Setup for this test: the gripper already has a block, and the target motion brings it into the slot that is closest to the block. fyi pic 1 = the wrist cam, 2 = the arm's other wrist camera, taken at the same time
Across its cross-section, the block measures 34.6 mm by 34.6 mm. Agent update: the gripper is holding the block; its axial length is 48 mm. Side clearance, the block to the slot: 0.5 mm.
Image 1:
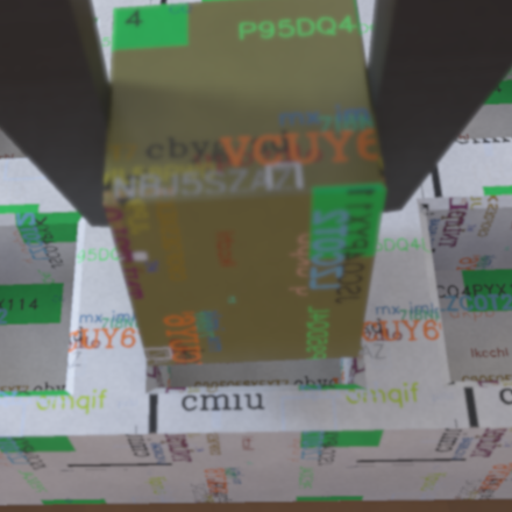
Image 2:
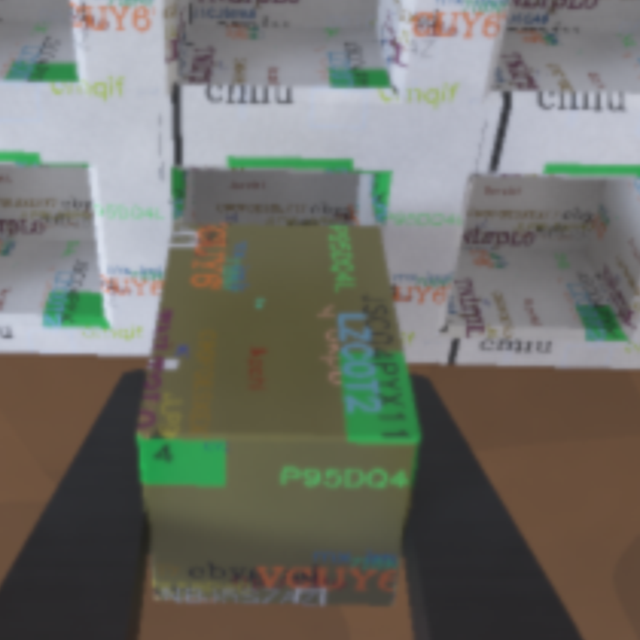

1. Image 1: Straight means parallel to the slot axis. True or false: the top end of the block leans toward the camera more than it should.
False
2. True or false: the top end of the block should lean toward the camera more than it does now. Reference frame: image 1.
True
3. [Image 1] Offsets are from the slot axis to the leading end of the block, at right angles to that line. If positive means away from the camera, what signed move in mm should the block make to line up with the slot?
+1.9 mm
